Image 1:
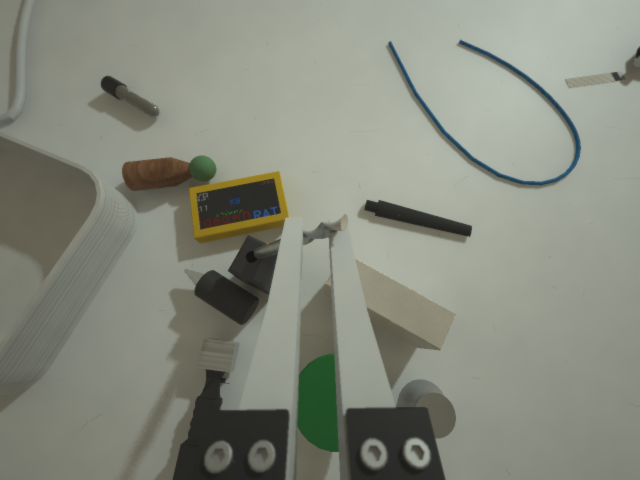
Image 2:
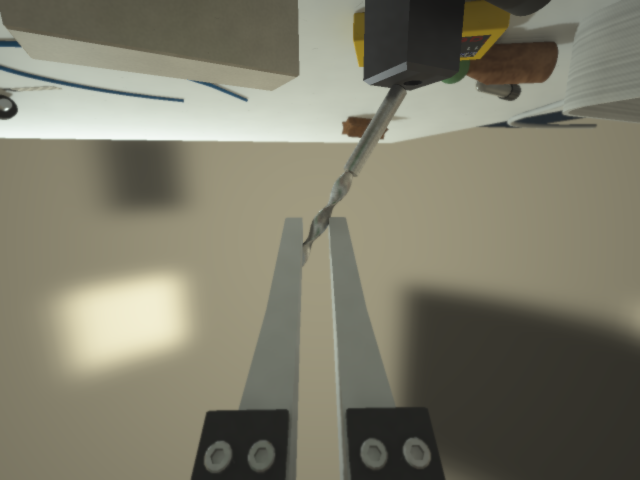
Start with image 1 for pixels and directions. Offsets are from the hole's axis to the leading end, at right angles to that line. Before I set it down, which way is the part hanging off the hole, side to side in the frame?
Right

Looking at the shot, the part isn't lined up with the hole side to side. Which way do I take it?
Left

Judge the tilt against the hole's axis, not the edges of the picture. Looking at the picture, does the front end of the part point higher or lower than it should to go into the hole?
higher

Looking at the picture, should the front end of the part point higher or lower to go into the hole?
lower

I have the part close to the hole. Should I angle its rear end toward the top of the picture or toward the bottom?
Top

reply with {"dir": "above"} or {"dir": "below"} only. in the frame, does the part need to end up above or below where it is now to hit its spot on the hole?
{"dir": "below"}

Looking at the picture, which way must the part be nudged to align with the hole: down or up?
Down

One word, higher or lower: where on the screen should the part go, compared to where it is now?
lower

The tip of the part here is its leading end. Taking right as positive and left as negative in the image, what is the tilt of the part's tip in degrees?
-31°
